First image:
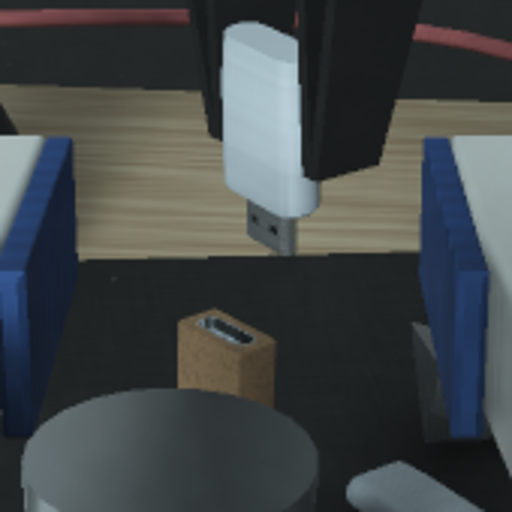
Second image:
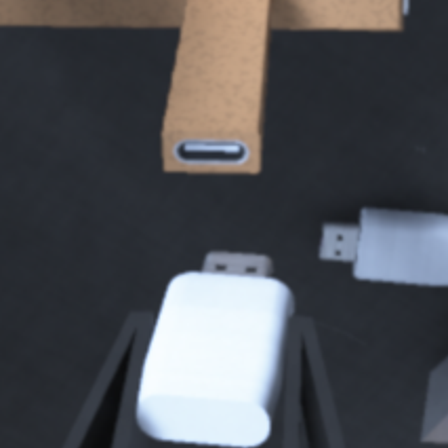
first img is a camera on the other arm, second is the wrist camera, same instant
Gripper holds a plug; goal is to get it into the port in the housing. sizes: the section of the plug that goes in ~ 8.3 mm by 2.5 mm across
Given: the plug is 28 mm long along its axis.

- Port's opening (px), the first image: x=226, y=331
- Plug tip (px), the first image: x=271, y=243
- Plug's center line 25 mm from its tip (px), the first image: x=270, y=64
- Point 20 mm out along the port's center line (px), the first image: x=230, y=179
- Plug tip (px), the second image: x=239, y=261
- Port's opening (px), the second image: x=211, y=151
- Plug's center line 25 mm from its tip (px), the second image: x=207, y=400
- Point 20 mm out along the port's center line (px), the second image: x=196, y=261
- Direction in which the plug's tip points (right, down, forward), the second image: [0.11, -0.32, 0.94]
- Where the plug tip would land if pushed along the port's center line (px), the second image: x=243, y=220
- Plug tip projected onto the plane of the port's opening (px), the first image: x=270, y=299
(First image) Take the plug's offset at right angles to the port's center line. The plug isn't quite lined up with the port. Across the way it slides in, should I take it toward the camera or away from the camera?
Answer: toward
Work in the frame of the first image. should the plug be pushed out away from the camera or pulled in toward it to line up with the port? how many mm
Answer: pulled in toward the camera, 10 mm
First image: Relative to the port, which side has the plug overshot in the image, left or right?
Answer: Right
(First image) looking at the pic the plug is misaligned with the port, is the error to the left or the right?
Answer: to the right
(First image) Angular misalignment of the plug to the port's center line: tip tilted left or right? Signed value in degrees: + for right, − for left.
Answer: 2
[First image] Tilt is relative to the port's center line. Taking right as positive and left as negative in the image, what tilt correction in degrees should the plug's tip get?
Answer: -2°
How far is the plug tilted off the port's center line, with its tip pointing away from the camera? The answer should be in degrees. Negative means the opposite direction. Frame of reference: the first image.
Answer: 7
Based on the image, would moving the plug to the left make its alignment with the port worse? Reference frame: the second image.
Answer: No
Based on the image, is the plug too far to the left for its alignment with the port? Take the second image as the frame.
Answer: No
